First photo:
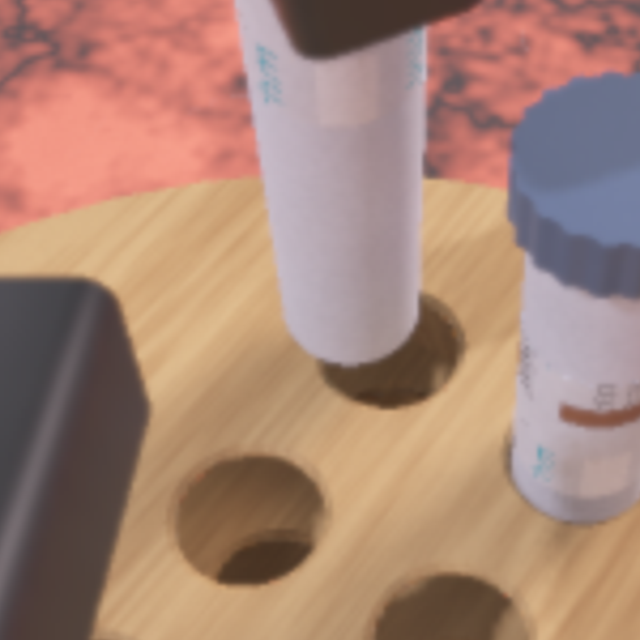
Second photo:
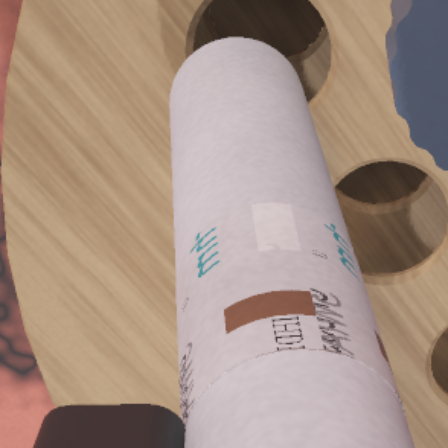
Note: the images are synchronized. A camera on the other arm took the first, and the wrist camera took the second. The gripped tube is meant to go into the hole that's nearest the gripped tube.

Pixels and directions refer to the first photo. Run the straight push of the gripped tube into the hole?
Not yet. Swing the gripped tube's tail end 6° to the far side, pivoting on its tip. Move the gripped tube 4 mm right and 2 mm to the near side. Then push it straight in.

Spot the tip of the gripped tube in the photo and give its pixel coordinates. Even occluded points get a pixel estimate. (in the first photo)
(351, 308)

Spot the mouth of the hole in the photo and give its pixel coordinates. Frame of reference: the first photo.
(390, 346)

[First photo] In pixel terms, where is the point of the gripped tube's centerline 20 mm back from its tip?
(345, 214)

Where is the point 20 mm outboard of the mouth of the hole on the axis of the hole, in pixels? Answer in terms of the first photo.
(382, 243)

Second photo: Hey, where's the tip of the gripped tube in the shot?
(236, 103)

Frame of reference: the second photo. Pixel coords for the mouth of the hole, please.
(262, 56)

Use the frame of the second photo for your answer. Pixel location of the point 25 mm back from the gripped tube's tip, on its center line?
(252, 191)

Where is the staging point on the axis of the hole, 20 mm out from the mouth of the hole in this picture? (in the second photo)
(255, 117)

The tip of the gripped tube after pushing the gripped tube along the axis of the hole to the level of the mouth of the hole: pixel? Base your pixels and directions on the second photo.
(239, 85)

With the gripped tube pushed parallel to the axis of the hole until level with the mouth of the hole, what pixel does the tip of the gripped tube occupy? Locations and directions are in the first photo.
(355, 337)

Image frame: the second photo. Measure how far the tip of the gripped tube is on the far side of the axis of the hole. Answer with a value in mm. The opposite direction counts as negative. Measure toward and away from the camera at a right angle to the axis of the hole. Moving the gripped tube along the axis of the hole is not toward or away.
4

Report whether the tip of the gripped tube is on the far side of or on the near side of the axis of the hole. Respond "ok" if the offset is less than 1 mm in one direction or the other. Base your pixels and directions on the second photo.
far side
